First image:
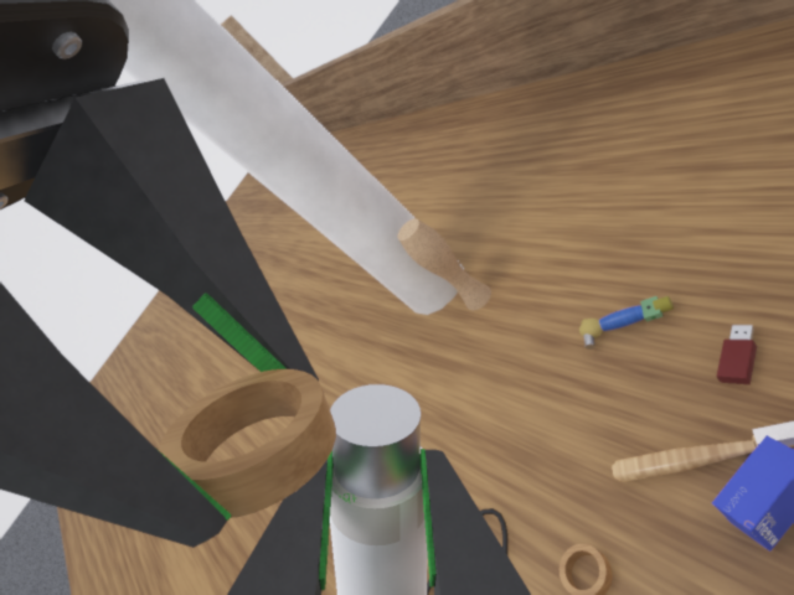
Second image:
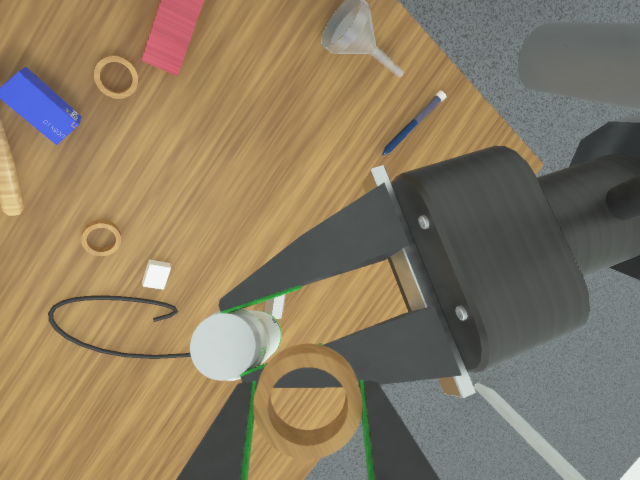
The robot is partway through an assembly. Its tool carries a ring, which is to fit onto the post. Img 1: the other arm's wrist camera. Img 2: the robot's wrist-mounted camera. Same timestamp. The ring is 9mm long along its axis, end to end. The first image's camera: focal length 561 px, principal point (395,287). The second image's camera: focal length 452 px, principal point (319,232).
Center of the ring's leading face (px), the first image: (259,455)
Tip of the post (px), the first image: (374,413)
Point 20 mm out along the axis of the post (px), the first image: (372,343)
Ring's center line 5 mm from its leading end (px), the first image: (249,434)
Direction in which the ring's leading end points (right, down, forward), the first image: [0.25, 0.88, 0.39]
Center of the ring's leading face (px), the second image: (308,393)
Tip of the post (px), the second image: (222,346)
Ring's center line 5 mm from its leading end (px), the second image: (308,400)
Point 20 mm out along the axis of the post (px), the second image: (209,350)
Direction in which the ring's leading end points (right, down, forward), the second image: [-0.02, -0.06, 1.00]
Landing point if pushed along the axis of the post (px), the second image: (308,388)
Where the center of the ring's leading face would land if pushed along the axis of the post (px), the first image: (265,491)
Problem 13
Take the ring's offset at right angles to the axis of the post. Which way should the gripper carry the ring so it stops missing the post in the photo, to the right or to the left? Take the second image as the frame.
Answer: It should carry it to the left.
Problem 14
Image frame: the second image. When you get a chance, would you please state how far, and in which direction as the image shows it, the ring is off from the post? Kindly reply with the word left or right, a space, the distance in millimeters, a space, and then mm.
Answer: right 28.3 mm
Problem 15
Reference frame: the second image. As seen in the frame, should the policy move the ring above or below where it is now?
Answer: Above
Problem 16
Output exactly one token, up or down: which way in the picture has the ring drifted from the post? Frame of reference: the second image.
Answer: down
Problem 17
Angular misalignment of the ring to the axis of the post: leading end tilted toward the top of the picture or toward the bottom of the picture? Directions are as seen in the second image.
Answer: Up
